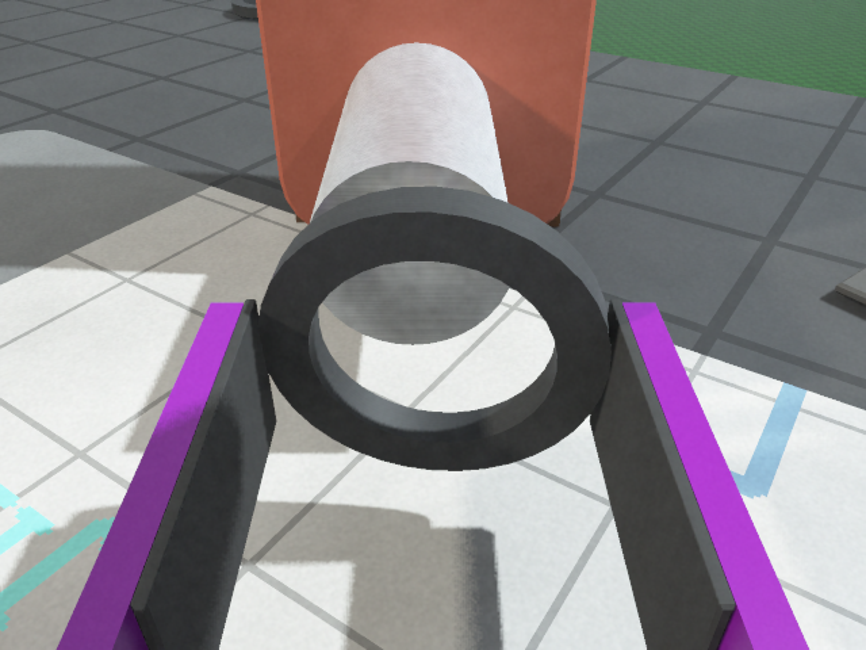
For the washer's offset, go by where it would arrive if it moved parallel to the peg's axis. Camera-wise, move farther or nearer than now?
Nearer
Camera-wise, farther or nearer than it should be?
Farther
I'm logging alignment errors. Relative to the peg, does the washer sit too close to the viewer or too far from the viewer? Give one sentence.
It sits too far from the viewer.
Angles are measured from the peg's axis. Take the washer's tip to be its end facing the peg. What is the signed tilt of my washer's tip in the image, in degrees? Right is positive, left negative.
6°
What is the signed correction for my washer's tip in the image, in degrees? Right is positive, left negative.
-6°
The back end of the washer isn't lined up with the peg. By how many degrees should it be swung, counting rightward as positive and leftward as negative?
+6°
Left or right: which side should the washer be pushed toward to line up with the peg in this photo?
left
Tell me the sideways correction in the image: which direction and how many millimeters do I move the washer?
Left, 2.8 mm
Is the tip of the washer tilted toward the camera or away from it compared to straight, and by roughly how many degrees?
Toward the camera, 6°
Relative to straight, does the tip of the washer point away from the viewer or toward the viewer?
toward
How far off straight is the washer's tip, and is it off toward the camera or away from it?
6°, toward the camera
